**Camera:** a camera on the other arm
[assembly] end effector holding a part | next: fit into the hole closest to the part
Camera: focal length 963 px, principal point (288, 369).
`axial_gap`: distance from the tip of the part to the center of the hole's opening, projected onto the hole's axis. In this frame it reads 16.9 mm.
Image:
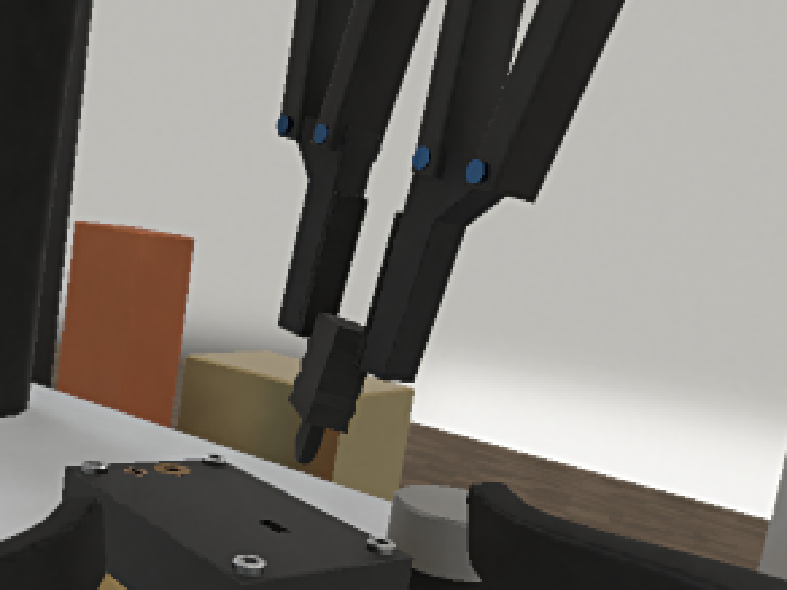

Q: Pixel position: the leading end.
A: (301, 461)
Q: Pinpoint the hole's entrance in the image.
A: (273, 526)
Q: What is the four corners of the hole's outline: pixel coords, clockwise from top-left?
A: (256, 521), (269, 519), (290, 531), (277, 533)
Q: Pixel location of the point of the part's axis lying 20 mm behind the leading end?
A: (328, 380)
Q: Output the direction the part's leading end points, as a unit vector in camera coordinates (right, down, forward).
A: [-0.32, 0.93, 0.17]
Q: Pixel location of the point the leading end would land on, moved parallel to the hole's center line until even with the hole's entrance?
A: (290, 530)
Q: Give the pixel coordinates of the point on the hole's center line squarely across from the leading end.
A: (283, 457)
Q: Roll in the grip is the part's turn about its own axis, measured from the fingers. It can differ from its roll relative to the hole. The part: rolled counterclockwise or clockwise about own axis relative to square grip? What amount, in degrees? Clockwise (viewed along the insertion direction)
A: Unclear from this view: probably between 38.0° clockwise and 0.0°. A closer look or another angle would help.
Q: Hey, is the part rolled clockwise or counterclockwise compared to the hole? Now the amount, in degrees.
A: Can't tell exactly from this view: somewhere between 38.0° clockwise and 0.0°. I'd look again from closer, or from another side.
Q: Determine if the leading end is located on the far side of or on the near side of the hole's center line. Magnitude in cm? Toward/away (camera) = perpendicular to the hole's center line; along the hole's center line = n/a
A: 0.08 cm to the near side
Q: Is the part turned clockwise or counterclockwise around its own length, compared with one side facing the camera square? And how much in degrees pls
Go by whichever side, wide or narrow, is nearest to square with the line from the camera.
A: Unclear from this view: probably between 11.0° counterclockwise and 49.0° counterclockwise. A closer look or another angle would help.
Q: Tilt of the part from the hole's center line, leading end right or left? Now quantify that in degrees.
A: 10.1° left
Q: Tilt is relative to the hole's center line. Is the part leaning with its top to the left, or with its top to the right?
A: Top to the right
